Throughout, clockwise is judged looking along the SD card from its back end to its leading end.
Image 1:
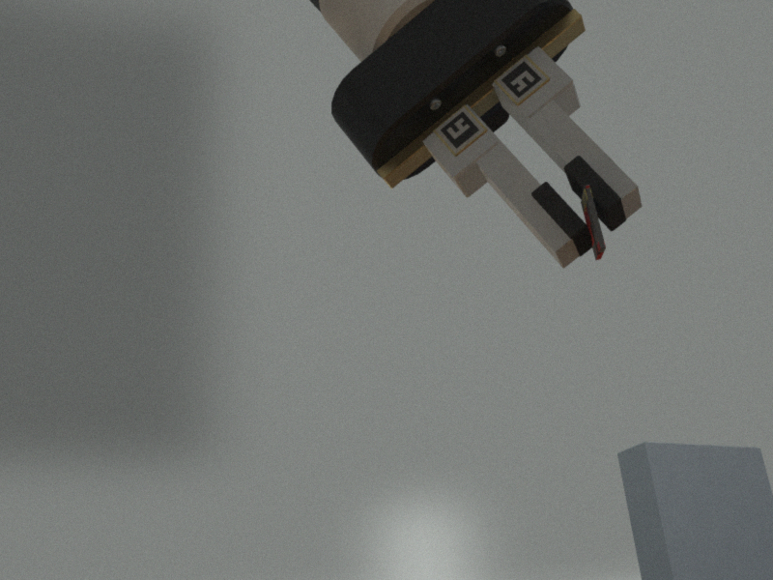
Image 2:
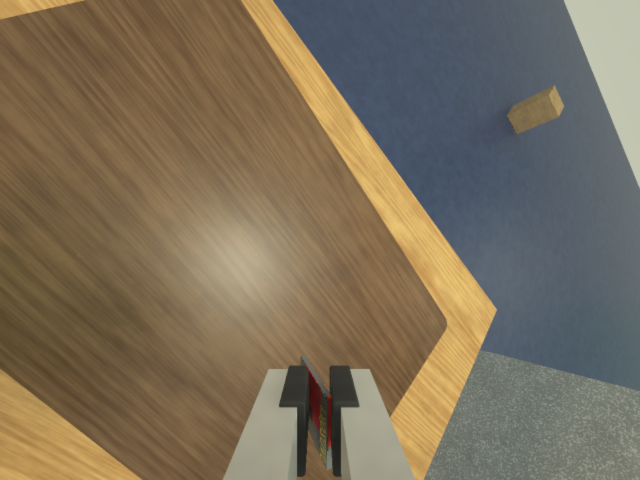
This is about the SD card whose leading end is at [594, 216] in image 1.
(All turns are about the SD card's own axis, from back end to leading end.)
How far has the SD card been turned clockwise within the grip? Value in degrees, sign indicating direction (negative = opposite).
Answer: -25
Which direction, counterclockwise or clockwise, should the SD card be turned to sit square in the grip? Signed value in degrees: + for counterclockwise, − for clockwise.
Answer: -25
